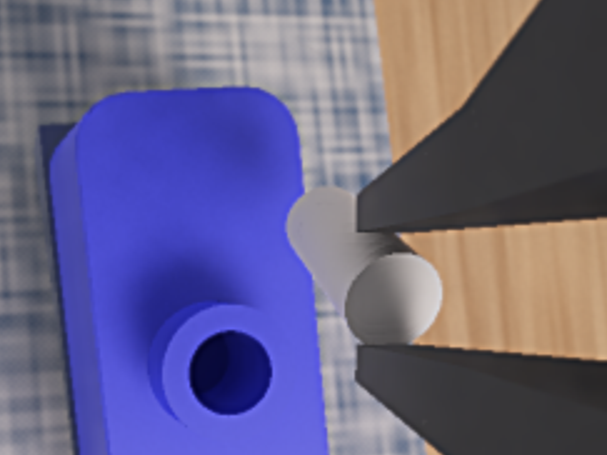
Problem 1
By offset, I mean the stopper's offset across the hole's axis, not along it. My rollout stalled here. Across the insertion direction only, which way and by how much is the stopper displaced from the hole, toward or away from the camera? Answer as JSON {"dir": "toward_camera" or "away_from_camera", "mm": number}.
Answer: {"dir": "away_from_camera", "mm": 9.3}
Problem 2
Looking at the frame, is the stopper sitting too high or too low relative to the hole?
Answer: Too high
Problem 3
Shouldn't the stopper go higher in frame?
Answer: No
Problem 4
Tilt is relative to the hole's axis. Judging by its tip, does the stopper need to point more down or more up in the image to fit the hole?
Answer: down
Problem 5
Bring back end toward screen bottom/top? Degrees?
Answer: Toward screen top, 22°
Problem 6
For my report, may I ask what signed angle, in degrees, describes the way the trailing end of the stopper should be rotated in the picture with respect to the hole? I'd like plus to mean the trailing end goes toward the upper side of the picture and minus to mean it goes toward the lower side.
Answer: +22°
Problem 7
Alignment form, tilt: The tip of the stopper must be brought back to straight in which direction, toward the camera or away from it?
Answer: The tip must be brought back 4° away from the camera.
